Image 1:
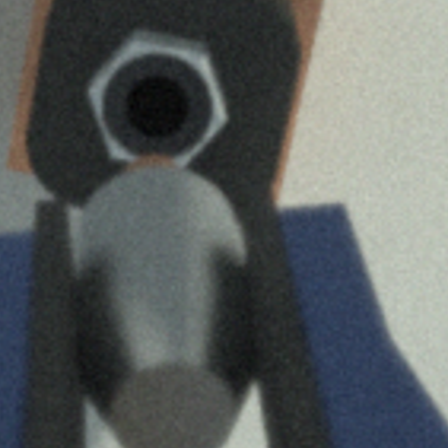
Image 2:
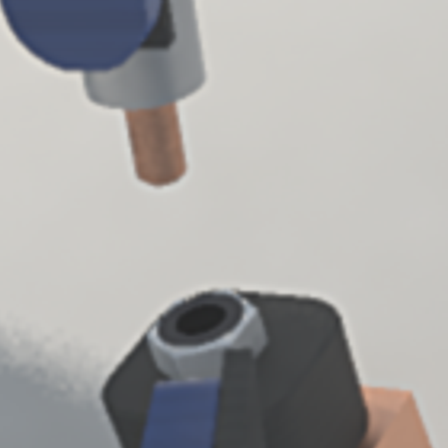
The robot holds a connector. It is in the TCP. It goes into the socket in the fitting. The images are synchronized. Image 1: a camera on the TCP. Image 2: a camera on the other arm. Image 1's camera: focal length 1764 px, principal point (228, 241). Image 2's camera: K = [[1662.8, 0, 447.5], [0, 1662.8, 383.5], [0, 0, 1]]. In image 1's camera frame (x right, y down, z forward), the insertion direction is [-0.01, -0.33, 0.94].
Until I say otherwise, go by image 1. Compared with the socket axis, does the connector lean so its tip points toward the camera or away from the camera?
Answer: toward
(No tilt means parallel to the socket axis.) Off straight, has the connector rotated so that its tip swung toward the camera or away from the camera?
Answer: Toward the camera
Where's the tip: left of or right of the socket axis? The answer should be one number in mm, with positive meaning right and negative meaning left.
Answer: 0.3
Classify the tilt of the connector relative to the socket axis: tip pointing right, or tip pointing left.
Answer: left
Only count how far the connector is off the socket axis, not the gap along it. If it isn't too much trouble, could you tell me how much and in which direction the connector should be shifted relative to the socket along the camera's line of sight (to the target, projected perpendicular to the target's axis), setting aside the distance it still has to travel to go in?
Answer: 1.3 mm toward the camera
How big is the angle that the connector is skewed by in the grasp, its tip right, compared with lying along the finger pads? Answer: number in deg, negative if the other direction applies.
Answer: 0
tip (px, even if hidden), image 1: (152, 181)
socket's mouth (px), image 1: (157, 107)
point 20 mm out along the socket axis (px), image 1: (149, 170)
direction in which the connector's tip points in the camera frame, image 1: [-0.08, -0.44, 0.89]
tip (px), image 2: (162, 178)
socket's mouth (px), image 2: (200, 319)
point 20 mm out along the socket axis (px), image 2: (147, 169)
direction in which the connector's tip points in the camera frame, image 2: [0.06, 0.82, 0.58]
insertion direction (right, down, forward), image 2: [0.19, 0.78, 0.60]
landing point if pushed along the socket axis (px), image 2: (211, 318)
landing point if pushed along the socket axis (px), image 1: (158, 120)
